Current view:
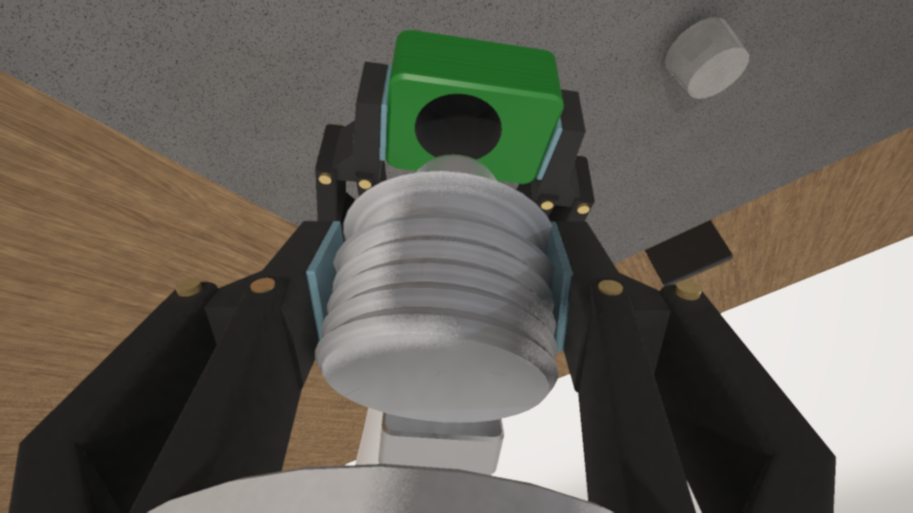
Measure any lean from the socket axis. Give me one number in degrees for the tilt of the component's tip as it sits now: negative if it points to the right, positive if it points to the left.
-3°
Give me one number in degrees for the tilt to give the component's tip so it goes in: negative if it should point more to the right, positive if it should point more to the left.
+3°
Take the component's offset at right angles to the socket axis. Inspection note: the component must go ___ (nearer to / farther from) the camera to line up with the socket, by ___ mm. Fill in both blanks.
Farther from, 4.2 mm
